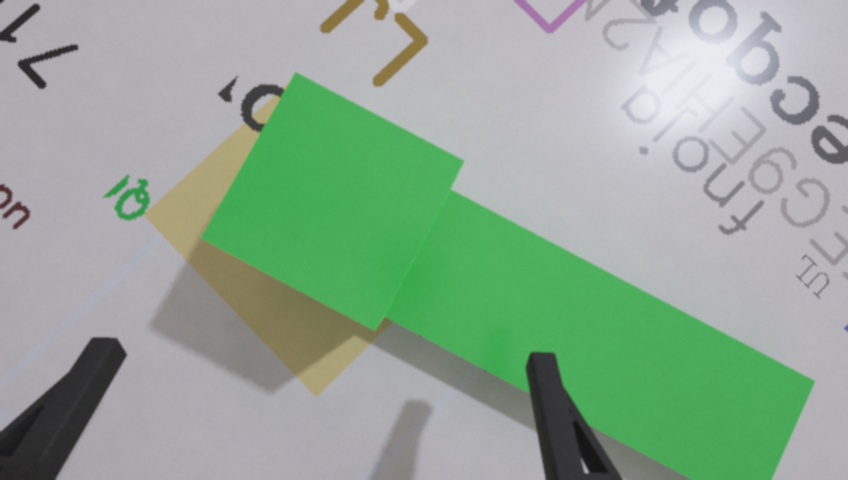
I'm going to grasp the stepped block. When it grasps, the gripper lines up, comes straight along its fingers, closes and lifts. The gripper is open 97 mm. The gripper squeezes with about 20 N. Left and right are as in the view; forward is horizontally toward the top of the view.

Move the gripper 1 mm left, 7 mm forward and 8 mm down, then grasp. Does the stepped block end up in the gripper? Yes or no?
No

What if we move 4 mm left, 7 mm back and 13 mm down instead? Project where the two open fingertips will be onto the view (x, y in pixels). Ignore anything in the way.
(136, 366) and (501, 378)

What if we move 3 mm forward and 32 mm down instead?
(187, 319) and (501, 330)
